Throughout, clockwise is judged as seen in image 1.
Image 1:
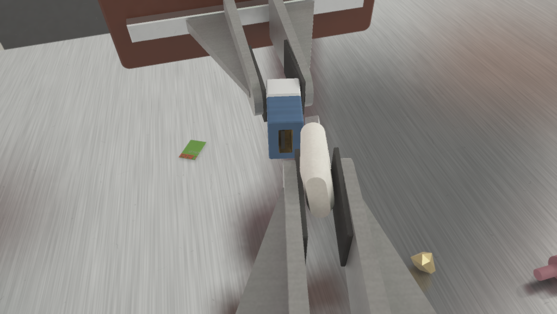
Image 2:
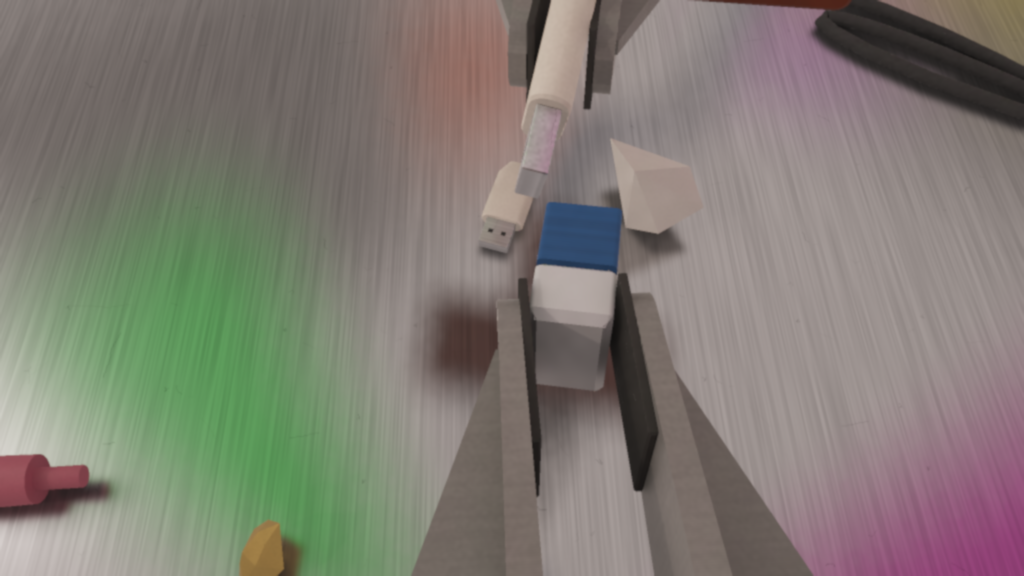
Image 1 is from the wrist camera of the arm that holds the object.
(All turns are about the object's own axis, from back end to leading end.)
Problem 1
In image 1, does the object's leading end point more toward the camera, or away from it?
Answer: away
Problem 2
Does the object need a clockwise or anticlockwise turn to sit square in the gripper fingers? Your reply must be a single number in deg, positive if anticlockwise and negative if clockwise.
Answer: -10.0
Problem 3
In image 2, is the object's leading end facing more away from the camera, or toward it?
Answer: toward
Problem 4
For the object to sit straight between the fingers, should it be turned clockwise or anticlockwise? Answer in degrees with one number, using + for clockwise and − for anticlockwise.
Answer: 10.0
